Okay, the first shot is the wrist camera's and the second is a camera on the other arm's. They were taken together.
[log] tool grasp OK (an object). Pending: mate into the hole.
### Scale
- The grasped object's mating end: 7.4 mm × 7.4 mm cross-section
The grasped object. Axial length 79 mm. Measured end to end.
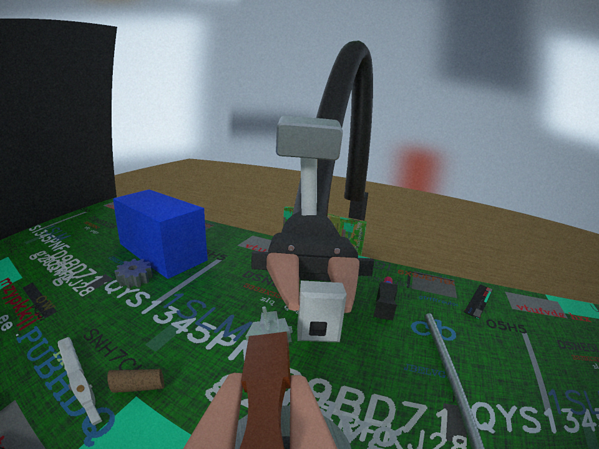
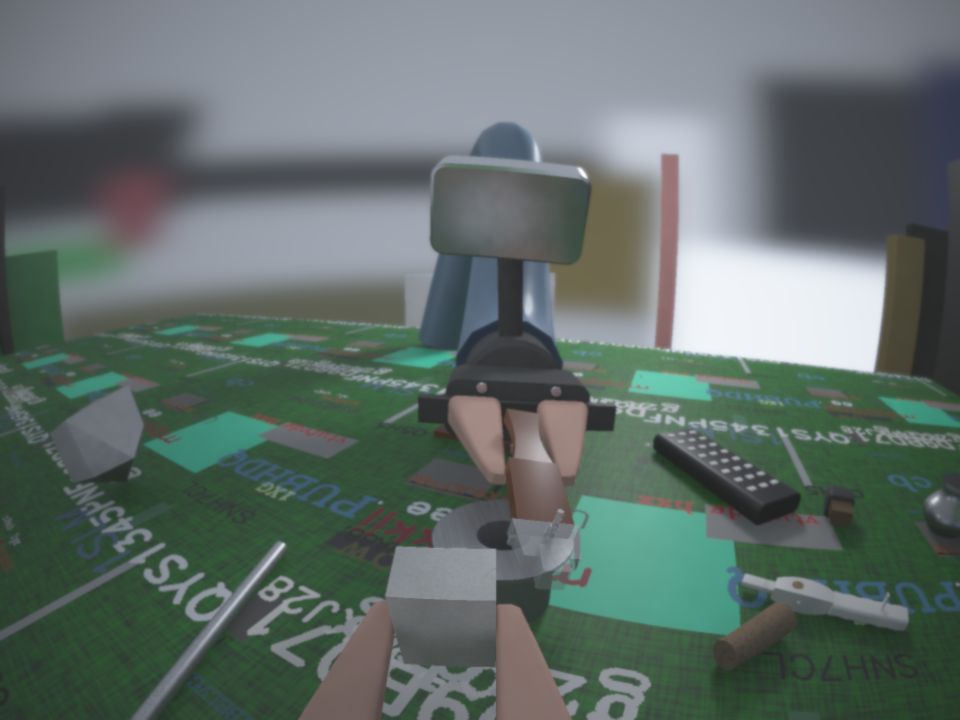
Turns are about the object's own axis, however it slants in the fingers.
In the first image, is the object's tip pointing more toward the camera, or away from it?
Away
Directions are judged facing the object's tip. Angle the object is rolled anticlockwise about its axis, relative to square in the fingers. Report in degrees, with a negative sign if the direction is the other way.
-9
